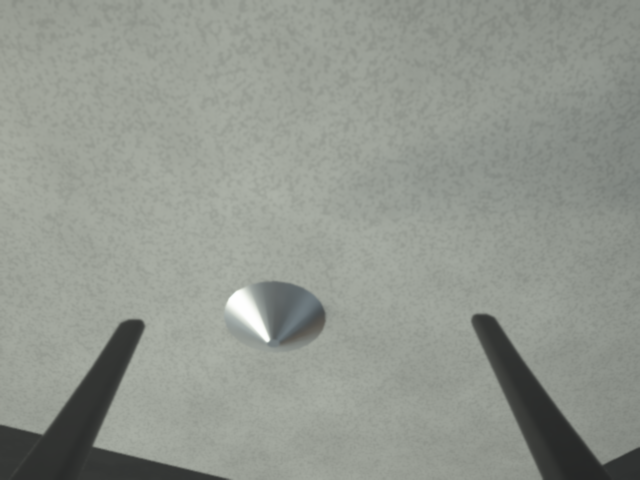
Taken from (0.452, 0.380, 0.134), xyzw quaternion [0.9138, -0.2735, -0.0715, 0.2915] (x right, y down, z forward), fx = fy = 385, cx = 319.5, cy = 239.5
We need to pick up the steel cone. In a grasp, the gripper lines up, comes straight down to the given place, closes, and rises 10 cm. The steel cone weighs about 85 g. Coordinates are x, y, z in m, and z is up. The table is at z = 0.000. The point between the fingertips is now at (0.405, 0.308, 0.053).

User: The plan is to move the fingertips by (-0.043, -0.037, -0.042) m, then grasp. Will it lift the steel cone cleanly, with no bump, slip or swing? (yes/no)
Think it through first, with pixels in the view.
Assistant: Open fingertips: (170, 338) and (380, 334)
Their height above the table: 0.011 m
Way in: clear.
The fingers overlap it by 0.004 m from their tips.
They meet a corner or a slope.
That's too steep for friction to hold.
Answer: no

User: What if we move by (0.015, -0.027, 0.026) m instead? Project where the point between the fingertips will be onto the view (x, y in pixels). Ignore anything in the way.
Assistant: (412, 430)

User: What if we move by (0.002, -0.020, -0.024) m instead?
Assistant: (343, 302)
